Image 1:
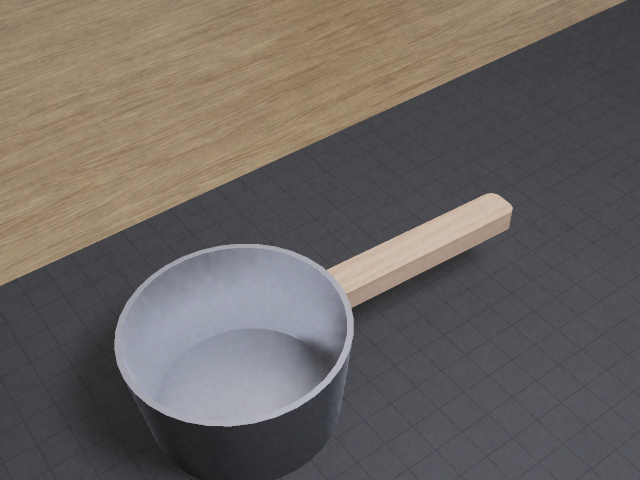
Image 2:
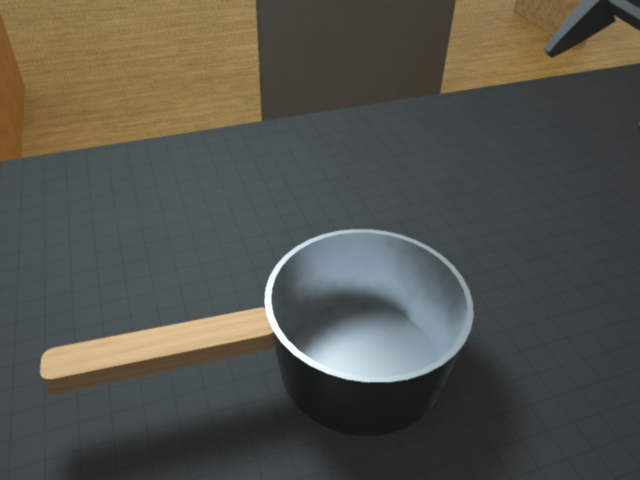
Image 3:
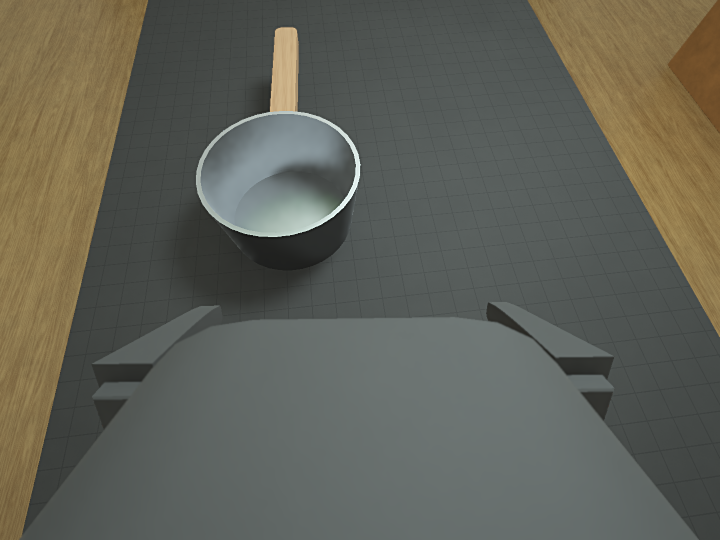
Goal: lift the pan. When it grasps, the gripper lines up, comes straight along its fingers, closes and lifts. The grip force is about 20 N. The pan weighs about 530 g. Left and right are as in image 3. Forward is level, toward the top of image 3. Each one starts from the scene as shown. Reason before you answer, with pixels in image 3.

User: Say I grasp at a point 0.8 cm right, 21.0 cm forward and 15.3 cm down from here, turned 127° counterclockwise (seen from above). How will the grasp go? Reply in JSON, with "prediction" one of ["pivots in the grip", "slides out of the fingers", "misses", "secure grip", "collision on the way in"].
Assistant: Open fingertips: [334, 137] and [397, 198]
Their height above the table: 0.9 cm
Way in: clear.
Between the pads: nothing. They close 3.9 cm to the side of it.
Answer: {"prediction": "misses"}

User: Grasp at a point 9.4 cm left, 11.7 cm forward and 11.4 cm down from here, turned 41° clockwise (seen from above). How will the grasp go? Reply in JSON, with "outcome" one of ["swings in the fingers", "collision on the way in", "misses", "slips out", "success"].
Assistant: Open fingertips: [195, 188] and [281, 256]
Their height above the table: 4.9 cm
Way in: clear.
The fingers overlap it by 1.9 cm from their tips.
They meet a corner or a slope.
That's too steep for friction to hold.
Answer: {"outcome": "slips out"}

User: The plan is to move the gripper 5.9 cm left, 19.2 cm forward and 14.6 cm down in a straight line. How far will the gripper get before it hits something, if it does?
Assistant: Path of the gripper's tip: [354, 310] to [294, 174]
Height above the table: 16.3 cm to 1.7 cm
After 18.1 cm, a finger hits the pan at [216, 212].
Answer: About 18.1 cm
